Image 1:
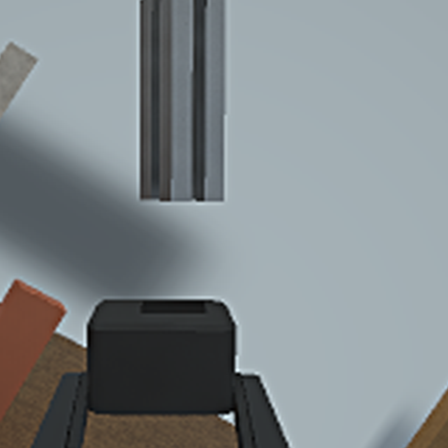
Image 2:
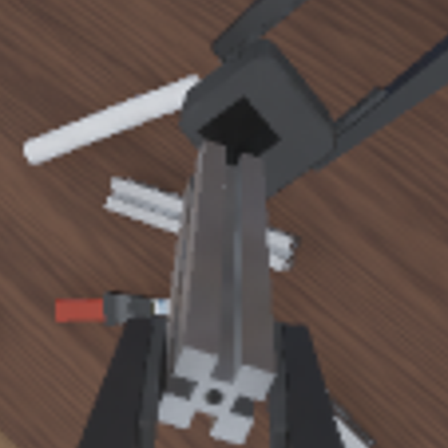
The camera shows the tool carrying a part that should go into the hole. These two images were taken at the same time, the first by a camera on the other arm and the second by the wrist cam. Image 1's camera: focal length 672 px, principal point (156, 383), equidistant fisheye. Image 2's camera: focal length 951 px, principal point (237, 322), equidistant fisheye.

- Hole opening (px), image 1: (174, 307)
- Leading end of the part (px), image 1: (180, 200)
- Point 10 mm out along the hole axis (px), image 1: (174, 267)
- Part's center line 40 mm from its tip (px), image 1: (182, 42)
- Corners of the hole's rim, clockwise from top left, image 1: (142, 300), (204, 301), (208, 314), (140, 313)
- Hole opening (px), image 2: (239, 135)
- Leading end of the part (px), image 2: (223, 176)
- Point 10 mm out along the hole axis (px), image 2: (239, 148)
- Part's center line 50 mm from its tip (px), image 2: (219, 272)
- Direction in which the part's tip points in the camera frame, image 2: [0.00, -0.52, 0.86]
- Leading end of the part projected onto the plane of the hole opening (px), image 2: (225, 139)
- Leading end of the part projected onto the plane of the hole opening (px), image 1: (179, 304)
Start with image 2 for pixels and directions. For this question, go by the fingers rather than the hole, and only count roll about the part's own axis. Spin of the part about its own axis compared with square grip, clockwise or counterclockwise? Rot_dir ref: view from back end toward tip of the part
Clockwise
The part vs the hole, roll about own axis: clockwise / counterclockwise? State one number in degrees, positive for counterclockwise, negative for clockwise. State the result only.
31
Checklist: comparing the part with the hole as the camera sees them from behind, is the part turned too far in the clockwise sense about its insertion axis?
No
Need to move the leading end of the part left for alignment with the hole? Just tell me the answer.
No
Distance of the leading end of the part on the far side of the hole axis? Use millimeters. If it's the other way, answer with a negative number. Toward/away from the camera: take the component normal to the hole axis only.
1.2
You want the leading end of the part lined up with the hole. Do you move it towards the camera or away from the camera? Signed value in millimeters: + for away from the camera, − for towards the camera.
-1.2
